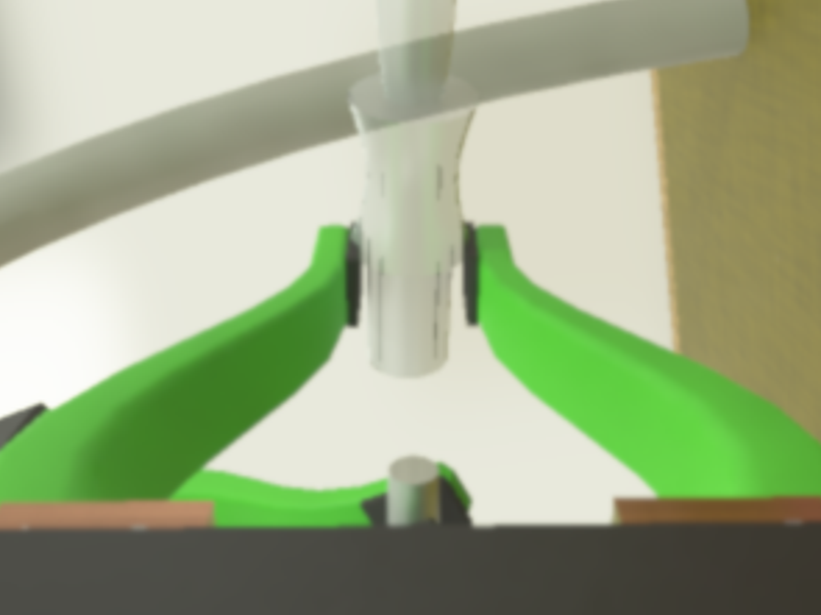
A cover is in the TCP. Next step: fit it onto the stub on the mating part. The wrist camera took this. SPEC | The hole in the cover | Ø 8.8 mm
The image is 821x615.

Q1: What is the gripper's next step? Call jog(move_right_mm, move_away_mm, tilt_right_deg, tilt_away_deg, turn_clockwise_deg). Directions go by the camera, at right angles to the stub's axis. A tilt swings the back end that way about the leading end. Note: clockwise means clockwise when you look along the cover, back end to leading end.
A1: jog(1.0, -2.4, -1, 8, 0)
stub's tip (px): (413, 469)
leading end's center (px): (407, 355)
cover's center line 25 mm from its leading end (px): (411, 215)
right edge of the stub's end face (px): (438, 469)
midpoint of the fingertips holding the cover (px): (412, 253)
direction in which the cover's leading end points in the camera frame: [-0.03, 0.84, 0.53]
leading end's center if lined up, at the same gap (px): (414, 362)
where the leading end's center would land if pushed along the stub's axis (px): (407, 461)
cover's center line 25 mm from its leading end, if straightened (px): (407, 205)
